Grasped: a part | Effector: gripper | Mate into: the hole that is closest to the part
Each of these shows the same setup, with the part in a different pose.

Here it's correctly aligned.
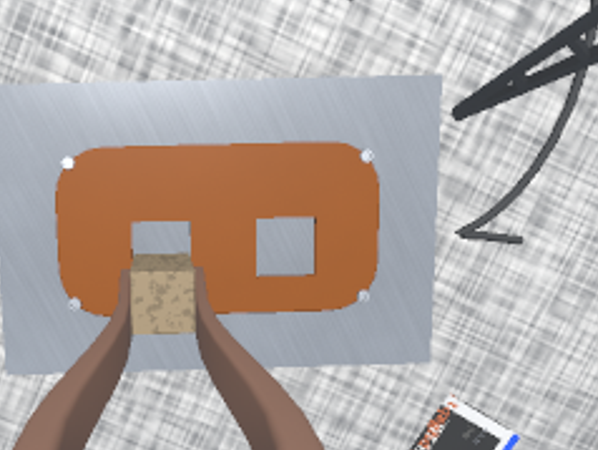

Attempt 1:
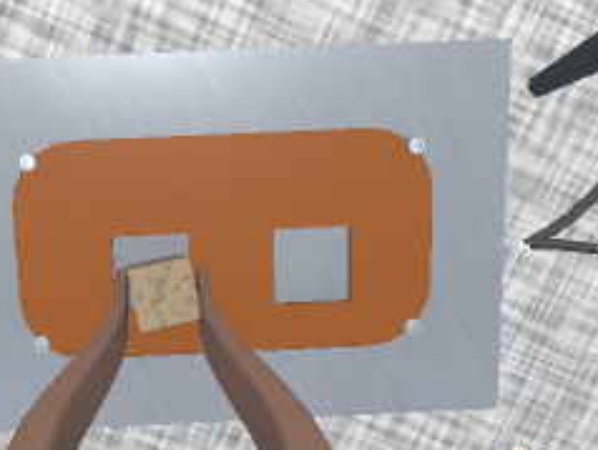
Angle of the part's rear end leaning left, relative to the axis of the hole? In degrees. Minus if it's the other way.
-3
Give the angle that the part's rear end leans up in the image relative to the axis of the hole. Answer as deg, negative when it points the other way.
7
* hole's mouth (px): (151, 273)
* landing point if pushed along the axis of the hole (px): (158, 284)
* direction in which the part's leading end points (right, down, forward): [-0.07, -0.03, 1.00]
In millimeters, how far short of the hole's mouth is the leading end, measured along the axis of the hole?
Unclear when looking along the axis: probably 0 to 16 mm. A side view would help.

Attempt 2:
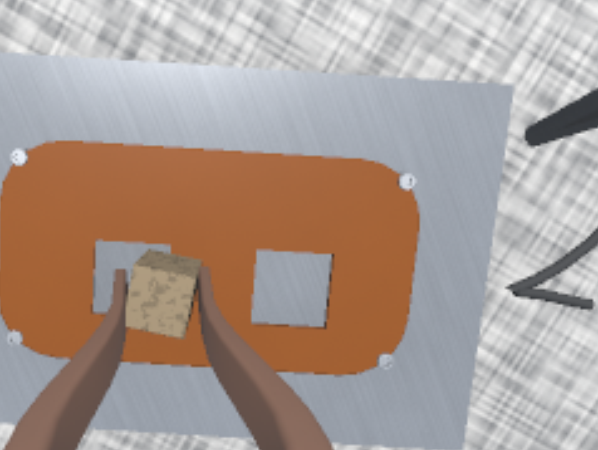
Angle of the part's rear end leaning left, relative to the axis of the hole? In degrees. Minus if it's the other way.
5
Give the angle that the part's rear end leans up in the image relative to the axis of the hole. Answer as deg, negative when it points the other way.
0
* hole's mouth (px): (131, 279)
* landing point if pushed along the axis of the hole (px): (170, 279)
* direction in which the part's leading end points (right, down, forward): [0.10, -0.15, 0.98]
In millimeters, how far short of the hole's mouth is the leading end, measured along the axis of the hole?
Unclear when looking along the axis: probably 0 to 15 mm. A side view would help.

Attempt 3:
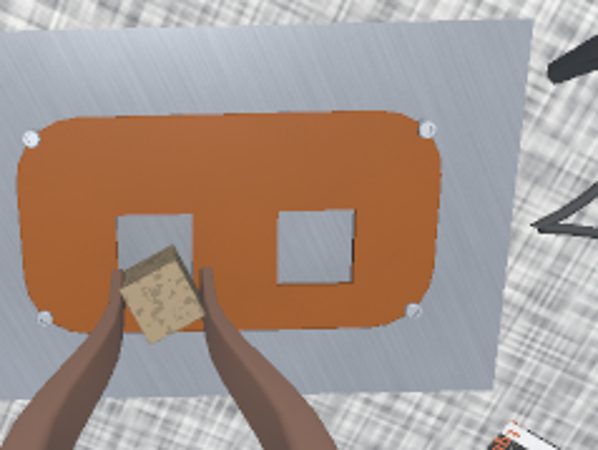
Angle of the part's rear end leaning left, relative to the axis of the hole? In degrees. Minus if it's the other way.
-1
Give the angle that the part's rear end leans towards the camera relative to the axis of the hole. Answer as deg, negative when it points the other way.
6
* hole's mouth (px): (154, 252)
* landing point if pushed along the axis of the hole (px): (162, 276)
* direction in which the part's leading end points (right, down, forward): [-0.02, -0.16, 0.99]
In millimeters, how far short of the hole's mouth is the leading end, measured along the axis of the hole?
Unclear when looking along the axis: probably 0 to 17 mm. A side view would help.

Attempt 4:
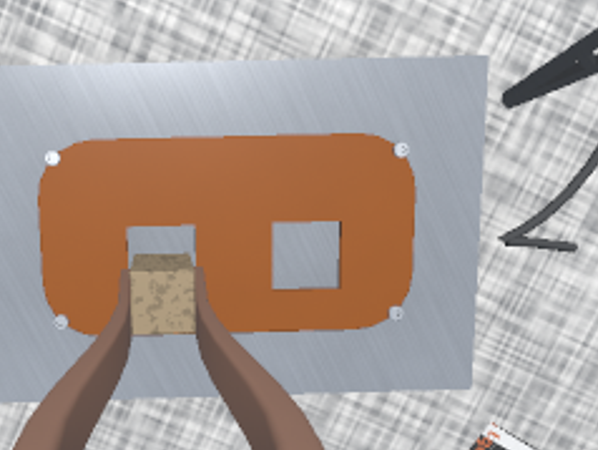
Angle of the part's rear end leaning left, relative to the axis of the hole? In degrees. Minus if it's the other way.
0
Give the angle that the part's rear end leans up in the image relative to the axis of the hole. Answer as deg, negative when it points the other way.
0
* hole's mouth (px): (161, 260)
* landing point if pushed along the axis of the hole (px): (162, 266)
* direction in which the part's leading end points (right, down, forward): [-0.02, -0.16, 0.99]
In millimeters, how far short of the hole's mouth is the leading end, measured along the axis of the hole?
Unclear when looking along the axis: probably 16 to 38 mm. A side view would help.

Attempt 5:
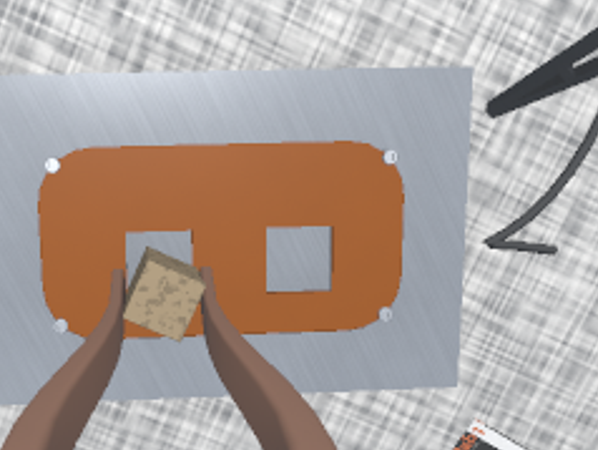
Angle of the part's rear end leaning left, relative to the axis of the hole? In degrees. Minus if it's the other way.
0
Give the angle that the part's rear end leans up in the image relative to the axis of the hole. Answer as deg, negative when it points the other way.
1
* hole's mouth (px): (159, 264)
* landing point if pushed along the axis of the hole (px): (158, 264)
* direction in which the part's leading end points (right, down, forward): [-0.05, -0.14, 0.99]
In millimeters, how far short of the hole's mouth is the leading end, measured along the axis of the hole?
Unclear when looking along the axis: probably 21 to 44 mm. A side view would help.

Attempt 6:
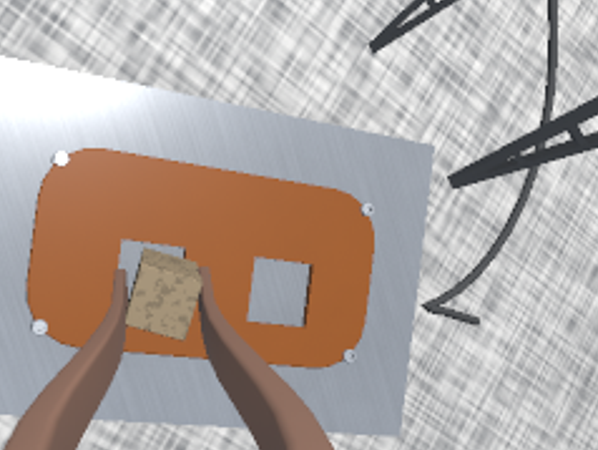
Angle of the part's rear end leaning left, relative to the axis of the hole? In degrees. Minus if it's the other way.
15
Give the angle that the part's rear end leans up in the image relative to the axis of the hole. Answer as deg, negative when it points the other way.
-8
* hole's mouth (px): (150, 277)
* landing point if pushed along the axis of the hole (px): (141, 276)
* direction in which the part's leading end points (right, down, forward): [-0.02, -0.16, 0.99]
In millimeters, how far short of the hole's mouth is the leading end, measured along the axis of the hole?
Unclear when looking along the axis: probably 17 to 39 mm. A side view would help.

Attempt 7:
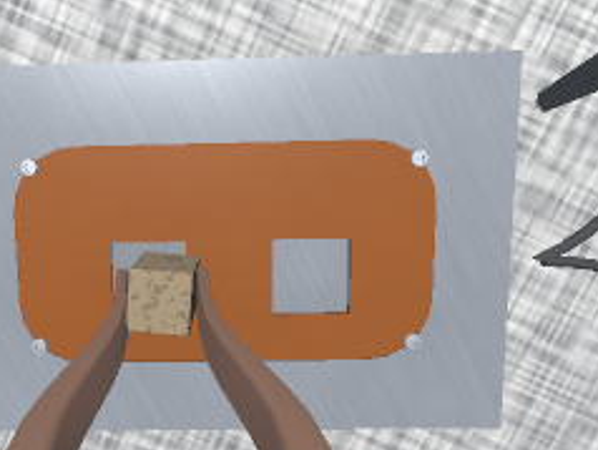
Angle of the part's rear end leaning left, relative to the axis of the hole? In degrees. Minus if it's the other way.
4
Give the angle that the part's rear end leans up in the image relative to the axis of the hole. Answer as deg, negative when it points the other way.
0
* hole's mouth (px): (149, 279)
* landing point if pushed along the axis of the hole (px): (171, 278)
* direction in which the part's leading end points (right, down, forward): [0.10, -0.16, 0.98]
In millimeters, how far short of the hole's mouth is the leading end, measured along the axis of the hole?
Unclear when looking along the axis: probably 0 to 16 mm. A side view would help.
